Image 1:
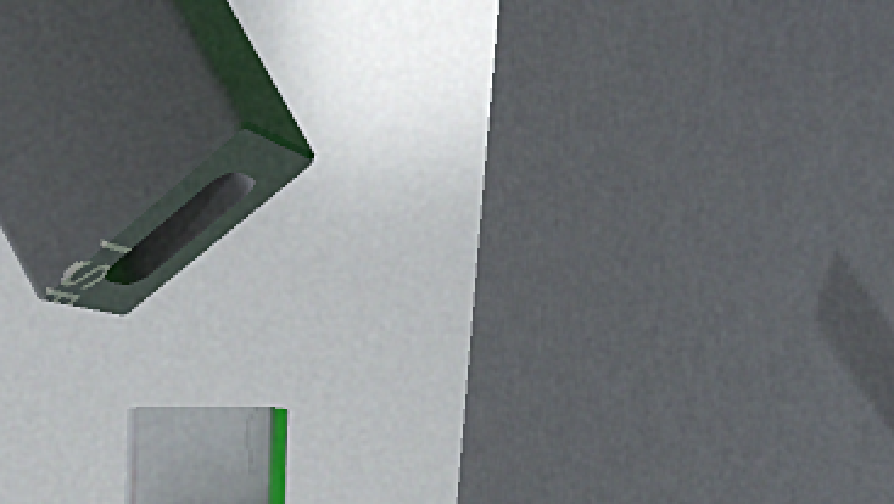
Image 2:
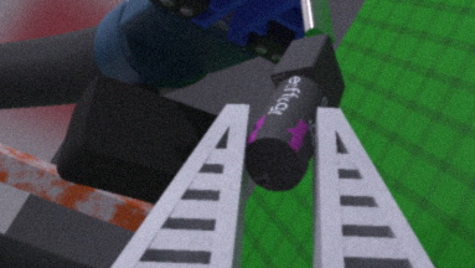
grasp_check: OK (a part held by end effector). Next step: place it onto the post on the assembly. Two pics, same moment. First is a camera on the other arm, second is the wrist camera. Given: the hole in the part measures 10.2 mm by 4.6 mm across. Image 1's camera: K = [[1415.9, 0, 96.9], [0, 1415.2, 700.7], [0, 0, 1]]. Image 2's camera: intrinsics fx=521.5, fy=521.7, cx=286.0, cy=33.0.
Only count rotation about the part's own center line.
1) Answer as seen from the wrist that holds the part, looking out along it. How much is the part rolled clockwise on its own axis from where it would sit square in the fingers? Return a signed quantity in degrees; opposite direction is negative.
-21.0
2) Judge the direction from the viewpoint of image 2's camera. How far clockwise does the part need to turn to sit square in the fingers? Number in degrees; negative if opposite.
+21.0
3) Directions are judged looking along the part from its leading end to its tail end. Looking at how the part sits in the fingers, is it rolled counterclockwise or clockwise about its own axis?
Clockwise
